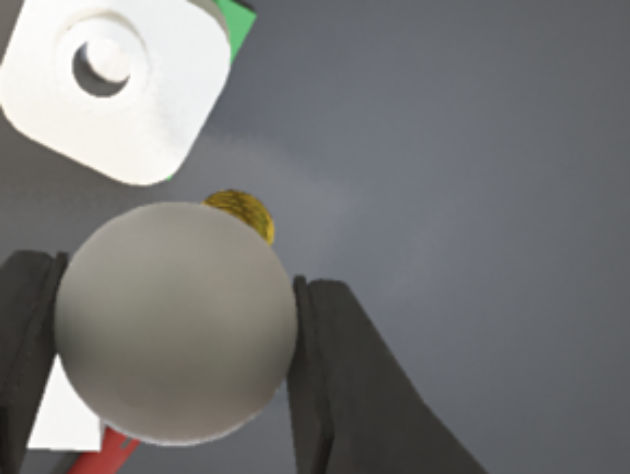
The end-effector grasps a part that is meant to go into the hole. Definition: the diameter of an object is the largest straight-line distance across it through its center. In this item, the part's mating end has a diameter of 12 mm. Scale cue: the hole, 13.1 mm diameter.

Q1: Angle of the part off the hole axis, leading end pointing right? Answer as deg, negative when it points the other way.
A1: 15
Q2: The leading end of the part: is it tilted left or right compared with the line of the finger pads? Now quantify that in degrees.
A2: 15° right
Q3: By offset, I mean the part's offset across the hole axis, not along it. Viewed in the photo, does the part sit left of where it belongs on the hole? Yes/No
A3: No
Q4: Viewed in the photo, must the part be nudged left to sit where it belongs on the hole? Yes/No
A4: Yes
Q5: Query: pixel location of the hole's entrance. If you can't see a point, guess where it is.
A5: (101, 68)
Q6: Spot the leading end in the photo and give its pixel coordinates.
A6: (234, 226)
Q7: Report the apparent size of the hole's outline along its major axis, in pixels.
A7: 62
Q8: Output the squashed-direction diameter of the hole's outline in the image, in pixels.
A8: 58
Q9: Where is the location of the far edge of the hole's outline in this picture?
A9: (95, 97)
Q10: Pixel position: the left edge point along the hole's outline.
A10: (71, 61)
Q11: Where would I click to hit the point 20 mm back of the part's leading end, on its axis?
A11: (195, 291)
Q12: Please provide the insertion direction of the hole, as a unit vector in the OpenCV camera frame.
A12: [0.04, -0.52, 0.85]
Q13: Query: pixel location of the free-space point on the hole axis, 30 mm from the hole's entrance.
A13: (78, 111)
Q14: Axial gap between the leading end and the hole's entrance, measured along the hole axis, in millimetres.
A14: 68 mm
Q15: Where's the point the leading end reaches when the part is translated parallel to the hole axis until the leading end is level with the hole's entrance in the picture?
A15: (230, 89)
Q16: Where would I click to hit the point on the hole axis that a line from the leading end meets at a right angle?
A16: (35, 196)
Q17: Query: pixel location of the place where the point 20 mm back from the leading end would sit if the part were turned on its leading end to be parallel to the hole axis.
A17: (236, 299)
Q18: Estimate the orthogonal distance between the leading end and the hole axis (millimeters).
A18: 29
